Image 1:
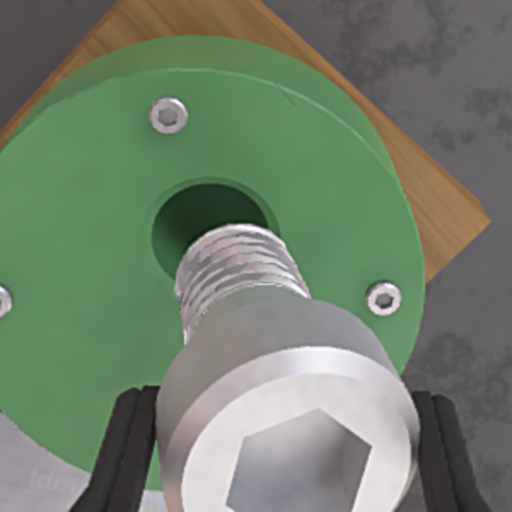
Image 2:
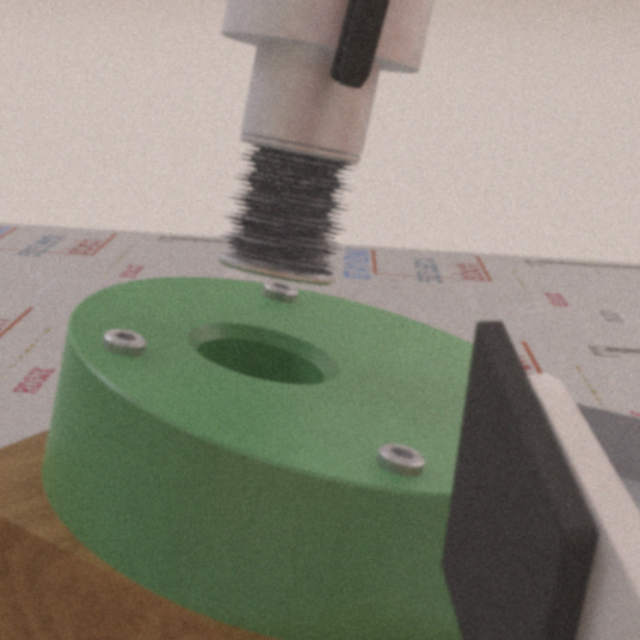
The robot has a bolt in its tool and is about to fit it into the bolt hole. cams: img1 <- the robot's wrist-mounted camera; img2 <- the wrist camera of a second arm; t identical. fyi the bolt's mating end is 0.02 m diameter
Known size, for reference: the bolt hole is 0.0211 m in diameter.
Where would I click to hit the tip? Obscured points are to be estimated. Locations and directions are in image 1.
(234,276)
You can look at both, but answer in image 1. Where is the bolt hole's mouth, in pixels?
(210,243)
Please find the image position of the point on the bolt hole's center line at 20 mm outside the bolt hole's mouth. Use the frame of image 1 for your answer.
(203,300)
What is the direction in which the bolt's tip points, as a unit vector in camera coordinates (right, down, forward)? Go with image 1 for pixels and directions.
[-0.23, -0.28, 0.93]
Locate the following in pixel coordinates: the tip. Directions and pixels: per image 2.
(274,273)
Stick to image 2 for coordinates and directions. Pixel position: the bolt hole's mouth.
(263,352)
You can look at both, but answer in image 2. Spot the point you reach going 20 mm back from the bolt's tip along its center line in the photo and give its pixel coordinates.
(300,147)
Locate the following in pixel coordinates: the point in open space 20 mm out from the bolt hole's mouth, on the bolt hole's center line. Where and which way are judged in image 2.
(292,232)
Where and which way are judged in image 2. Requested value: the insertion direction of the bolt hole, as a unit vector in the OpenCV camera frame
[-0.21, 0.90, 0.38]
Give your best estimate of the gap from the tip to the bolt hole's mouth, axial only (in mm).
11.9
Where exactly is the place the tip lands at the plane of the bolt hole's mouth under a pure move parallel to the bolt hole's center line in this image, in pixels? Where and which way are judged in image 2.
(258,341)
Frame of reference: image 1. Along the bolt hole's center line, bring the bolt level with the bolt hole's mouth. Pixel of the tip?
(236,244)
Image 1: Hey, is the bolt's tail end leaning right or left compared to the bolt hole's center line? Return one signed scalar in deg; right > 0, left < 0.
10
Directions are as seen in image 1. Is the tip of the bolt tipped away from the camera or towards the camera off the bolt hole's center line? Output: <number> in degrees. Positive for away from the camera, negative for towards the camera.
0
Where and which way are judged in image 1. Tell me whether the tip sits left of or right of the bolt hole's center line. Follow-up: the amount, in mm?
4.6 mm right
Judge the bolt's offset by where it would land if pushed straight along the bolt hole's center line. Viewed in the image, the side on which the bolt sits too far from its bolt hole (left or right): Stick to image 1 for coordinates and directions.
Right
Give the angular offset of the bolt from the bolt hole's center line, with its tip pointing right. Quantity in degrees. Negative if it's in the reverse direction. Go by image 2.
2
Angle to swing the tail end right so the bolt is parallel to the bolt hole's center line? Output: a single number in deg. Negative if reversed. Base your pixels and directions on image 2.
2
